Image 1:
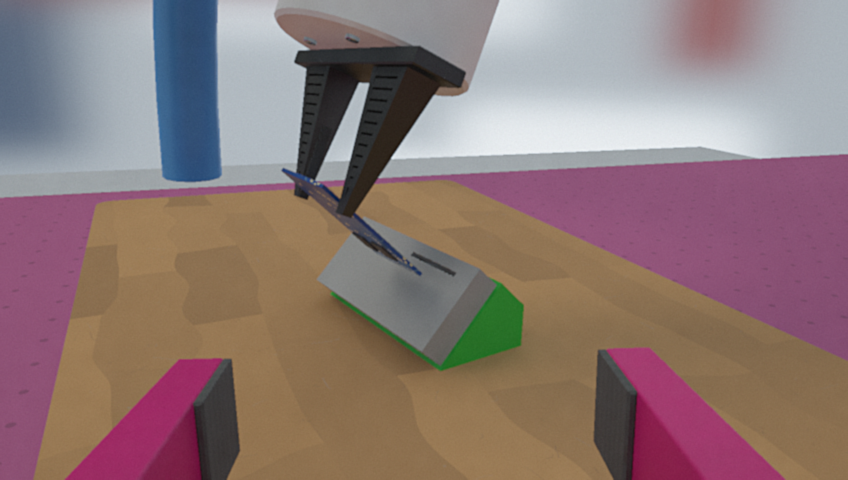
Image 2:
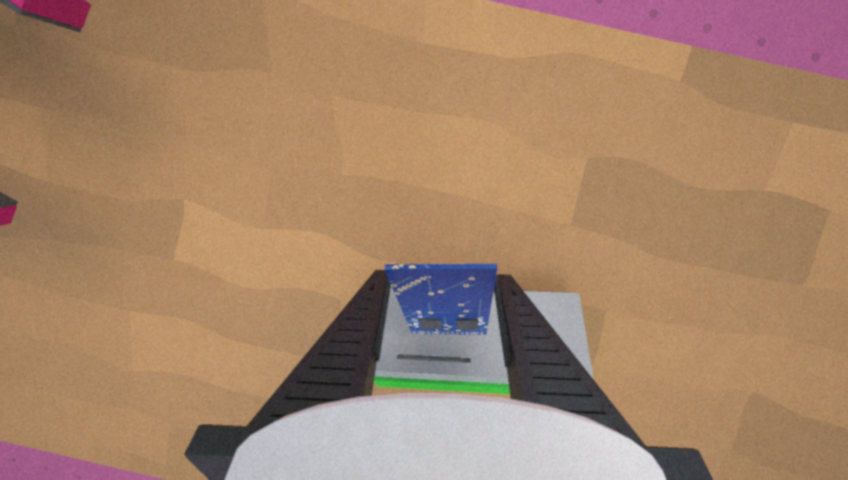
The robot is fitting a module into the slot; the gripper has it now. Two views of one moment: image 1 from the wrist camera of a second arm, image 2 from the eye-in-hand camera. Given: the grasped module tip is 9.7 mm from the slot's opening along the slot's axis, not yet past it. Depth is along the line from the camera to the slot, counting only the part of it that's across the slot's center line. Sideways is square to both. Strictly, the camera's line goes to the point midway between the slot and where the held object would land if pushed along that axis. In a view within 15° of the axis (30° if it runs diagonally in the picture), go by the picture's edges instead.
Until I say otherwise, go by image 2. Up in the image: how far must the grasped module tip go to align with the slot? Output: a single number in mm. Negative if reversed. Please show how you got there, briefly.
Tip at (448, 332), slot at (433, 358)
Gap along the axis ≈ 9.7 mm
Pushed straight in, it lands at (448, 339)
Its miss has a component of 18.7 px up in the image
Scale that way ≈ 2.29 px/mm
Offset = 18.7 / 2.29 = 8.2 mm
Final answer: -8.2

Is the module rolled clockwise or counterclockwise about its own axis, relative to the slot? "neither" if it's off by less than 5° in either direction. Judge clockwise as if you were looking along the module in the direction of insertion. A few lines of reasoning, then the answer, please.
Across its tip, its midline runs from (411, 332) to (486, 333)
Matched to the slot, that would run from (411, 331) to (486, 334)
So it's rolled about 1° counterclockwise
Final answer: neither

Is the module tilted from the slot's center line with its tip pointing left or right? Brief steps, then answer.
Tip at (448, 332)
50 mm back along its center line: (442, 283)
If it were straight, that would be at (451, 284)
The difference has a component of 9.5 px left
At about 3.29 px/mm, that's 9.5 / 3.29 = 2.9 mm
Its back end leans asin(2.9 / 50) = 3° that way, so its tip points right
Final answer: Right

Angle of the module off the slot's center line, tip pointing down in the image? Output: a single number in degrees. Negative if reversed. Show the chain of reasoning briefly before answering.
Tip at (448, 332)
50 mm back along its center line: (442, 283)
If it were straight, that would be at (451, 284)
The difference has a component of 0.9 px up in the image
At about 3.01 px/mm, that's 0.9 / 3.01 = 0.3 mm
Its back end leans asin(0.3 / 50) = 0° that way
Final answer: 0
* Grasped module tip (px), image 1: (399, 263)
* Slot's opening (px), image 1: (432, 263)
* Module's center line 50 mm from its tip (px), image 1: (322, 195)
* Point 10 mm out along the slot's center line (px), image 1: (418, 250)
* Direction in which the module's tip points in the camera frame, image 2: [0.10, 0.51, 0.85]
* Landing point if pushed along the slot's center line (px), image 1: (412, 275)
